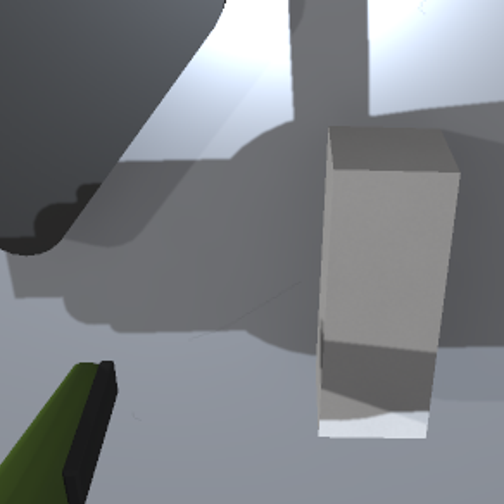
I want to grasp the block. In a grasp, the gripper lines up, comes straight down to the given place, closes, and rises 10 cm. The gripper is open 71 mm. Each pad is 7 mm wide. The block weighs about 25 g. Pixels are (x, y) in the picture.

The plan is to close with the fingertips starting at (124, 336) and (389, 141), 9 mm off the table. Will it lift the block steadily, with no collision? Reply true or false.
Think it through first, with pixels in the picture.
Way in: a finger hits the block at (402, 170).
Answer: false
